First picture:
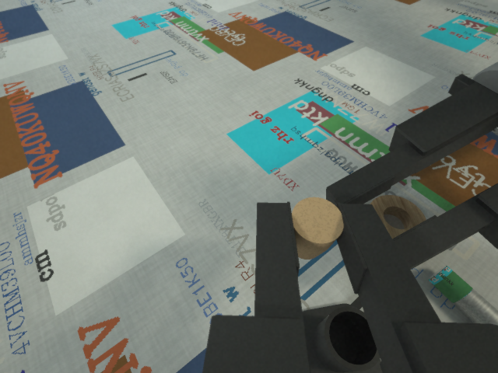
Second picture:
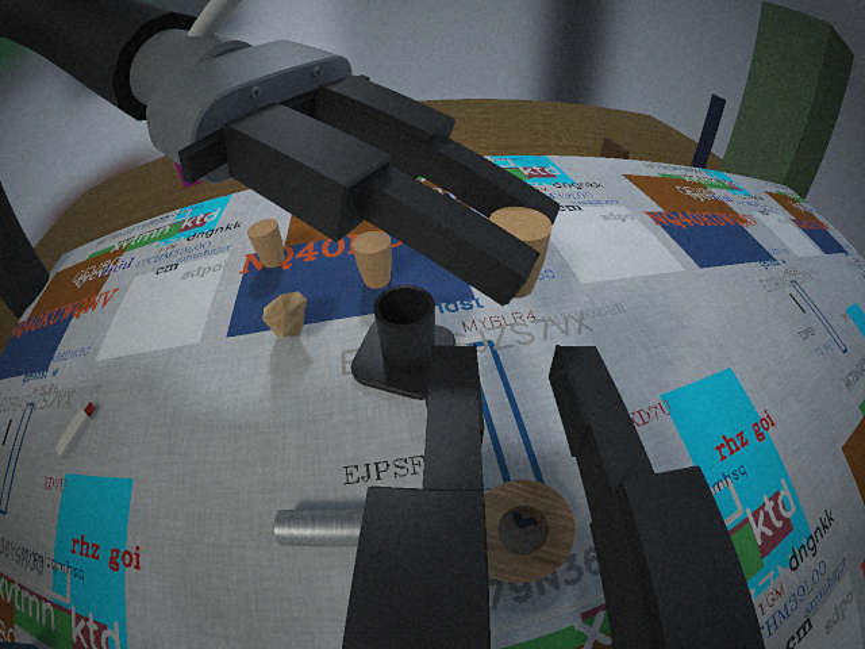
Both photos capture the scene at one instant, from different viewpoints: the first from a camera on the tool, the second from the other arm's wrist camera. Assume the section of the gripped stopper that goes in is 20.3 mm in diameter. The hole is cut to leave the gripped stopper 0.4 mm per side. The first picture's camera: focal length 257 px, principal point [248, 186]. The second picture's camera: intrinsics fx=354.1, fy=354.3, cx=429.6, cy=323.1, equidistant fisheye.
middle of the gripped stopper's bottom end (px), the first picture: [305, 244]
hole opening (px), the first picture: [352, 336]
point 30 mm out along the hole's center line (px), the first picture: [378, 325]
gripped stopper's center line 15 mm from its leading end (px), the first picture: [311, 232]
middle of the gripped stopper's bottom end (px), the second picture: [513, 284]
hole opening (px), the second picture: [404, 305]
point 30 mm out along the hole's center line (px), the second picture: [398, 245]
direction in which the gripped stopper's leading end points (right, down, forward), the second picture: [0.07, 0.66, 0.75]
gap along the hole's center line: 12.3 mm
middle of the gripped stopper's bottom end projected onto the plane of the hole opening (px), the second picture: [509, 306]
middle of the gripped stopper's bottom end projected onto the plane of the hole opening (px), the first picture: [301, 253]
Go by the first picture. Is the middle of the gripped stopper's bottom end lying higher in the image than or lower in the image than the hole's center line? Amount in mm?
39.2 mm higher
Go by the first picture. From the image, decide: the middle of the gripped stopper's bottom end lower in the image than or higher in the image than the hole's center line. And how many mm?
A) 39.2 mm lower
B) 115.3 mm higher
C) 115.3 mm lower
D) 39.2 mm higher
D
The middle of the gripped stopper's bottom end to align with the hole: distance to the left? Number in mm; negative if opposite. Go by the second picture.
43.1
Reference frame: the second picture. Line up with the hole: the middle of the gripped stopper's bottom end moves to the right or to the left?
left
